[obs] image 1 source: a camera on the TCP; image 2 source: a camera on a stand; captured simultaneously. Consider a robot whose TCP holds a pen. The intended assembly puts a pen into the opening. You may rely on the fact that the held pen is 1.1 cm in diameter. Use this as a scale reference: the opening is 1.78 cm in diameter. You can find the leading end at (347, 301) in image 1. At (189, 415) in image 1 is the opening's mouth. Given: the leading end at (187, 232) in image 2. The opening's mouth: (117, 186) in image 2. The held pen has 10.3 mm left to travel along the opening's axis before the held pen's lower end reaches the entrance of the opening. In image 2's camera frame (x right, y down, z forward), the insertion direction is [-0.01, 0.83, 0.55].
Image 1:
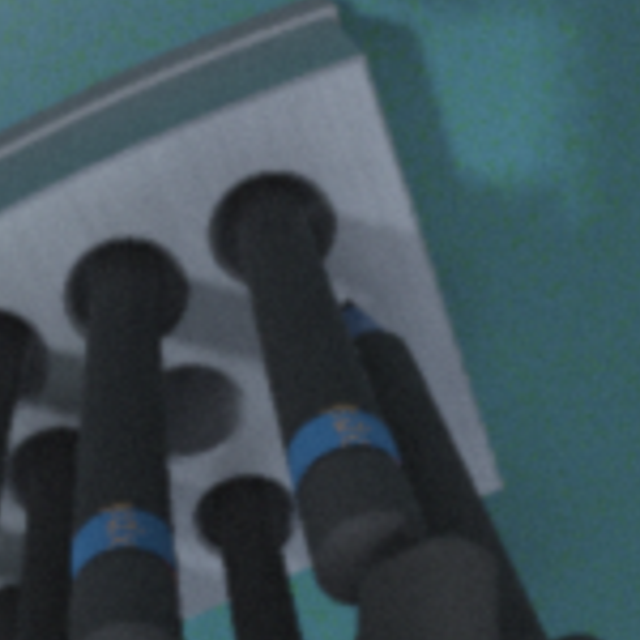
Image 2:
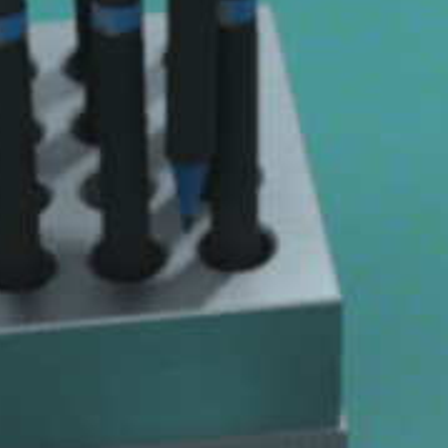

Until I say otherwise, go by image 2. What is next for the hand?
Tilt the pen's back end 2 deg left, pivoting on its leading end. Move the pen 0.0157 m left and 0.0302 m to the far side. Then push it straight in.
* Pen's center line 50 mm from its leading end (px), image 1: (416, 475)
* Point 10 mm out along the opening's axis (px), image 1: (192, 446)
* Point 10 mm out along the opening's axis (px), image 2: (115, 152)
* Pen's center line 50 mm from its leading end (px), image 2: (191, 49)
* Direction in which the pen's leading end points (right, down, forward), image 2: [-0.04, 0.84, 0.54]
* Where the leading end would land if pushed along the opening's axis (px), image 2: (188, 268)
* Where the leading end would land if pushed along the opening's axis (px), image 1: (336, 275)
